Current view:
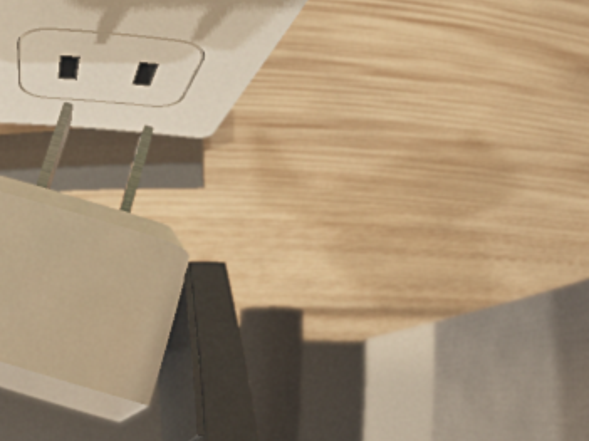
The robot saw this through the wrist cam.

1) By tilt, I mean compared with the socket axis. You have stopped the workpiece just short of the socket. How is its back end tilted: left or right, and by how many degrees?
Left, 14°
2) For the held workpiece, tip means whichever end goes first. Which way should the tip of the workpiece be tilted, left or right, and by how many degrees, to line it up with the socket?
Left, 14 degrees
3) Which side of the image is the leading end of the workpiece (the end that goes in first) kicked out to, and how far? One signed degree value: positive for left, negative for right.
-14°
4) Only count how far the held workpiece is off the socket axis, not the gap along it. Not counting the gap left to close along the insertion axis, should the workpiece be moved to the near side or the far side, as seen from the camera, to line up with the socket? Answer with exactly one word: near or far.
far
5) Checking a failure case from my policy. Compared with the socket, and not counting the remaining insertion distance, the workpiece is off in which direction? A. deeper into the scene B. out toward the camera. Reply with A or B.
B
